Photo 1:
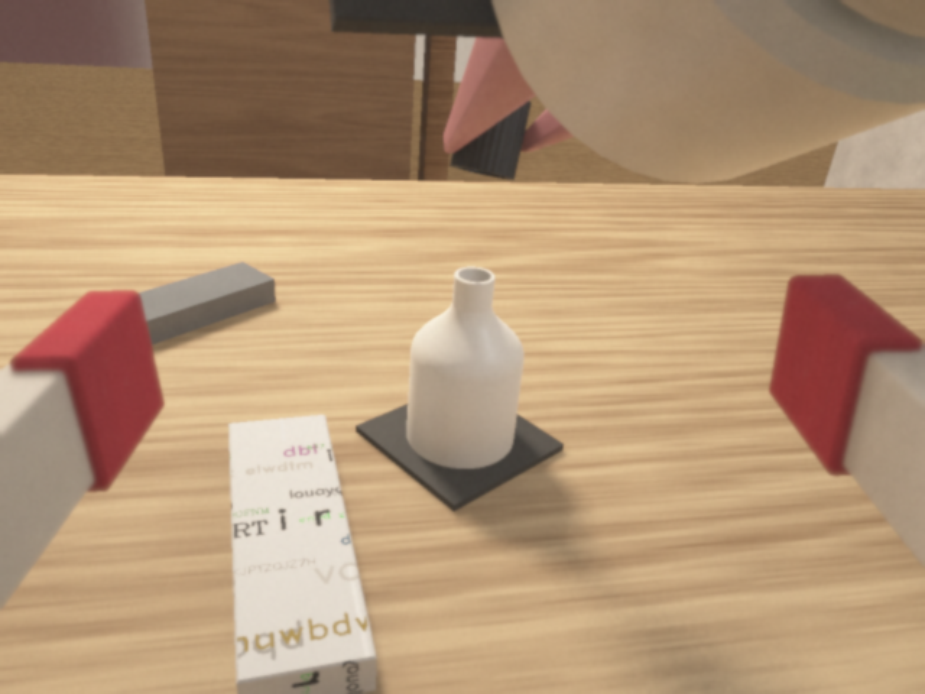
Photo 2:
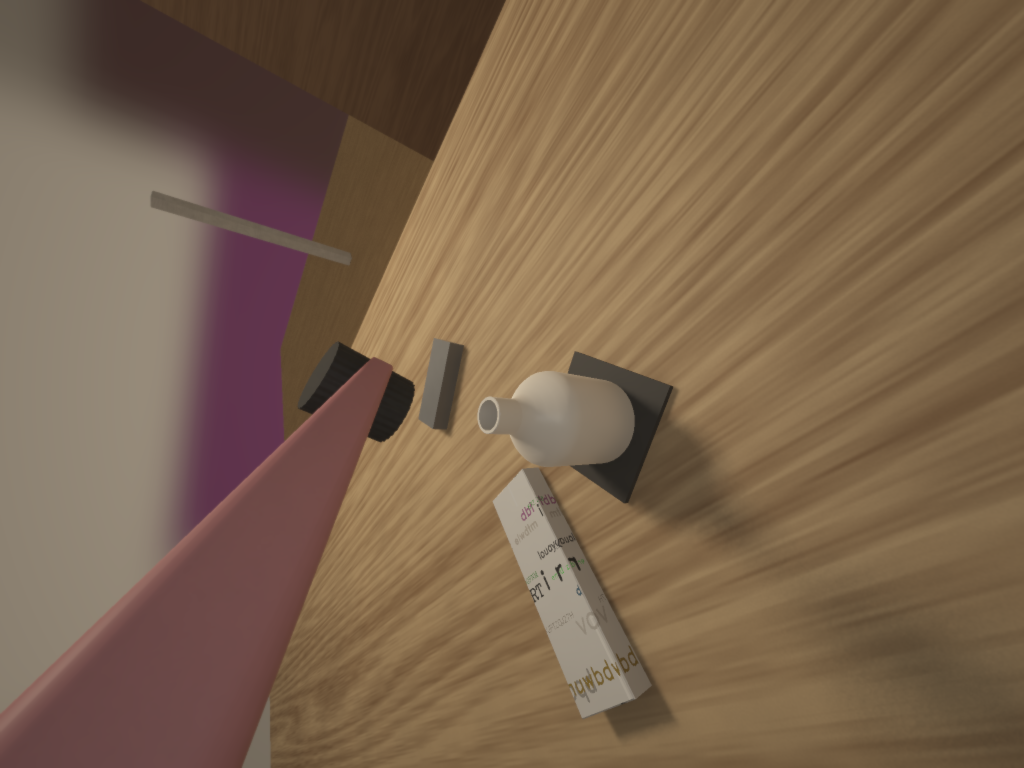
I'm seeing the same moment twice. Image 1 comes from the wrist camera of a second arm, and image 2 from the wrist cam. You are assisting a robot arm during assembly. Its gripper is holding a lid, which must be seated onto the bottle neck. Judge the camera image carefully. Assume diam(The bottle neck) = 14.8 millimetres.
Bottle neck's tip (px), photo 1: [474, 275]
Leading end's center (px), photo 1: [482, 172]
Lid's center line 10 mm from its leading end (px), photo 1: [488, 142]
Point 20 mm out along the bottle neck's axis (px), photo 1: [479, 222]
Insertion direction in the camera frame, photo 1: [-0.08, 0.86, 0.50]
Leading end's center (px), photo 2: [395, 410]
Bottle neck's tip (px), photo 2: [487, 415]
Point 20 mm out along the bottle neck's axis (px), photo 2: [442, 412]
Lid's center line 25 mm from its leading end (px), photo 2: [318, 374]
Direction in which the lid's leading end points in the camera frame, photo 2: [0.69, 0.45, 0.56]
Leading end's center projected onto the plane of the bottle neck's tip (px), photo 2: [486, 415]
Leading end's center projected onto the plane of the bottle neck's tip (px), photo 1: [472, 274]
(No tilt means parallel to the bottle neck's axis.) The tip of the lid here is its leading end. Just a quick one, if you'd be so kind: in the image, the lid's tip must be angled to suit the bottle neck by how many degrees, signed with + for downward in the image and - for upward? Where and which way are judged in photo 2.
-22°
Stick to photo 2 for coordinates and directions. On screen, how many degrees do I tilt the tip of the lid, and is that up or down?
22°, up
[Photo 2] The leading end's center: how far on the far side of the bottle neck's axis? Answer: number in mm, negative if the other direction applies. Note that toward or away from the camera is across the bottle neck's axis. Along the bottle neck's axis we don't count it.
0.8
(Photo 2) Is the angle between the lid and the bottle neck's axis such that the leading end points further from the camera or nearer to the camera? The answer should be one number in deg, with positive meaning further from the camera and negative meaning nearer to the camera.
-2
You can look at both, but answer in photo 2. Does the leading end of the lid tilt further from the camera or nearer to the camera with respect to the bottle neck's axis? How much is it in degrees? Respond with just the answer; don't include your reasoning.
Nearer, 2°
